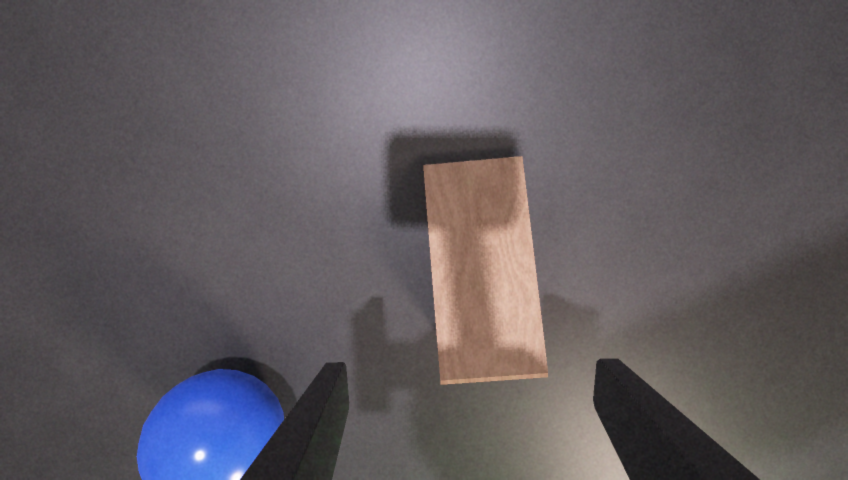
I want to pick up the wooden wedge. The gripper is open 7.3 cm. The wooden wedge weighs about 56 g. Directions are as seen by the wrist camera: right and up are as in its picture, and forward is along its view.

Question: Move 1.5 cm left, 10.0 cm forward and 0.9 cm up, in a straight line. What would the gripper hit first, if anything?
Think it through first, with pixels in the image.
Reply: Path of the gripper's tip: [470, 382] to [422, 302]
Height above the table: 9.0 cm to -0.9 cm
After 5.5 cm, a finger hits the wooden wedge at [533, 341].
Answer: The wooden wedge
